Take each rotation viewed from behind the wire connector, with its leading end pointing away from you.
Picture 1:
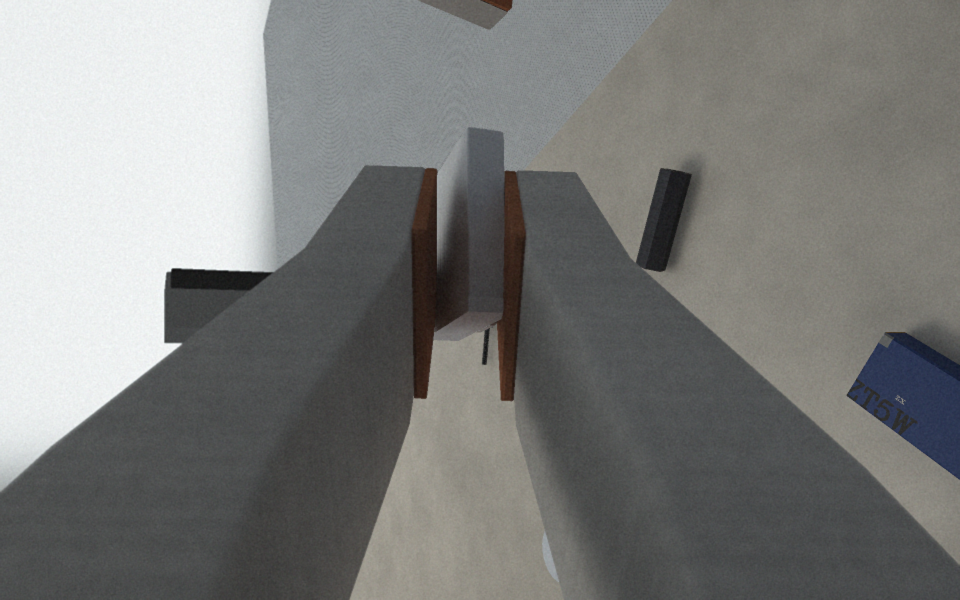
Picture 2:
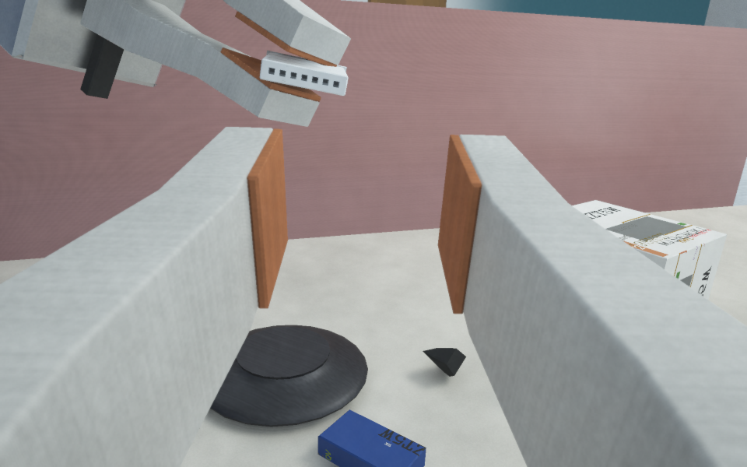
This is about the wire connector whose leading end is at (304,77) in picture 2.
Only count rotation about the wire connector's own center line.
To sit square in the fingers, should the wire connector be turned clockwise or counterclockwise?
counterclockwise
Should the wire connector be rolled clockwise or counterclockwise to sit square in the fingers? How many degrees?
counterclockwise, 16°
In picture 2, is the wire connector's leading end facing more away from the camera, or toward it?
toward
